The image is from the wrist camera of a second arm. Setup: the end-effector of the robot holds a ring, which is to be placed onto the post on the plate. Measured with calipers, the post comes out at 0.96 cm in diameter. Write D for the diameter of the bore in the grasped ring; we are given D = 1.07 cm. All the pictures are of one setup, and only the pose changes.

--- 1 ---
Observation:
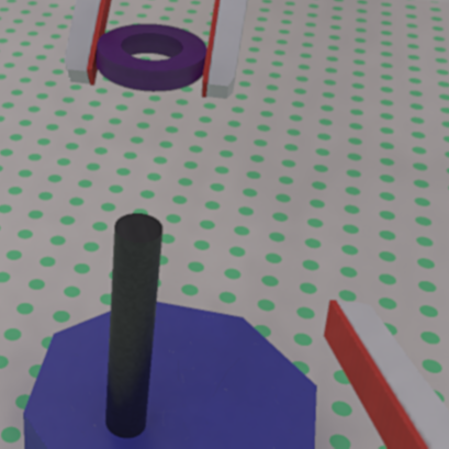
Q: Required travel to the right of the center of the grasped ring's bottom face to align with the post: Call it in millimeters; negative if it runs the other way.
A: -0.1
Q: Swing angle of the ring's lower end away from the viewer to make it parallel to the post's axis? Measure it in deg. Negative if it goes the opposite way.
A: +1
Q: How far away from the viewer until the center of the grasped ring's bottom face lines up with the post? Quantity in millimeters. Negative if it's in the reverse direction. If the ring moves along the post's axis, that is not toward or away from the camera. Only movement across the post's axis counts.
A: -1.6
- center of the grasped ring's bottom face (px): (150, 67)
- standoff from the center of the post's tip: 34.4 mm

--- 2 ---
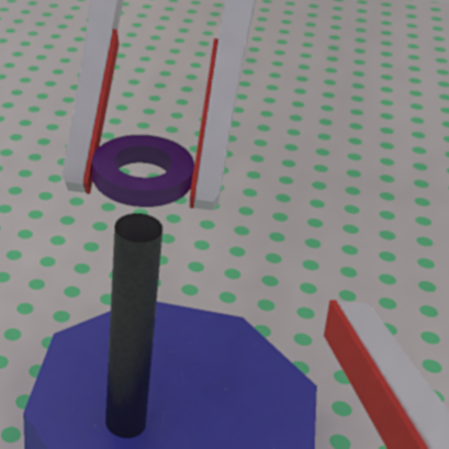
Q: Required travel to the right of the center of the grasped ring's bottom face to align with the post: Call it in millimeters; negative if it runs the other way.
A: 0.0
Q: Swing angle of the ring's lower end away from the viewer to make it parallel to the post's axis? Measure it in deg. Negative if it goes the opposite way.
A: 0
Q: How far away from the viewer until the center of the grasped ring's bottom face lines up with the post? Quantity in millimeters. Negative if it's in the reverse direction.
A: 0.0
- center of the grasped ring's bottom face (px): (141, 178)
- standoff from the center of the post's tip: 11.6 mm

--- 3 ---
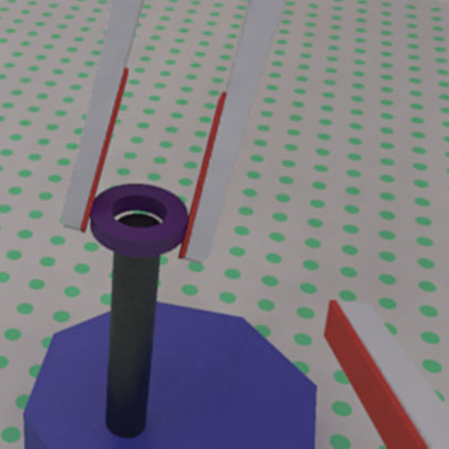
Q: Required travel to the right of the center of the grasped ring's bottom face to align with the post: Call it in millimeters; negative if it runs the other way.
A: +0.2
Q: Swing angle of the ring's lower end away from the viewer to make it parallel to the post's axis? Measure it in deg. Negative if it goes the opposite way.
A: 0
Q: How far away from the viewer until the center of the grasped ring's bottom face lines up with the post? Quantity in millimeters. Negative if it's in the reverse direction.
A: +0.3
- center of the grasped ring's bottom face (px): (137, 227)
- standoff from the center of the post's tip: 0.2 mm

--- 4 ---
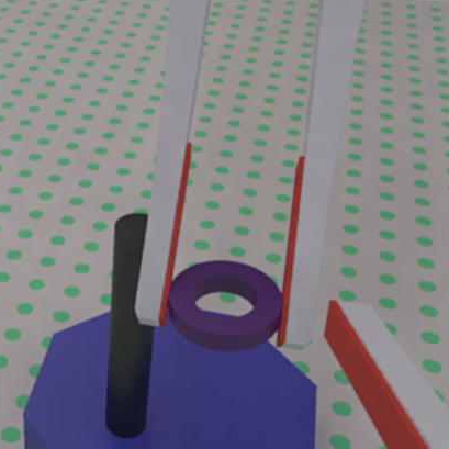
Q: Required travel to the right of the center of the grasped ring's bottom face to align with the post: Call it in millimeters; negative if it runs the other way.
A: -16.9
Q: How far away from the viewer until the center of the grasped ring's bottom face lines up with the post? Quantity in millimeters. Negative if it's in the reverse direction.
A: +22.4
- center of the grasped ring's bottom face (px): (223, 313)
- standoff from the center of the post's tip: 0.8 mm
